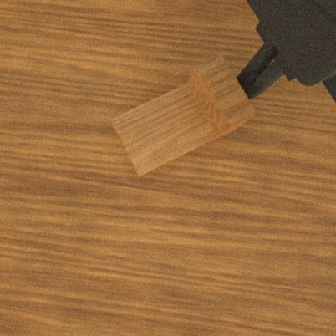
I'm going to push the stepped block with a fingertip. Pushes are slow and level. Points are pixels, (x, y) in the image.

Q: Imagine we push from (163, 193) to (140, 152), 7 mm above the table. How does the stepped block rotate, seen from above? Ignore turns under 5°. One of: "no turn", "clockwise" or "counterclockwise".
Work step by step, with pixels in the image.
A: In the image, it goes mostly up.
The center of mass is at (193, 112).
The push's line passes left of the center of mass.
Pushing up, left of the center of mass, turns it clockwise.
Answer: clockwise
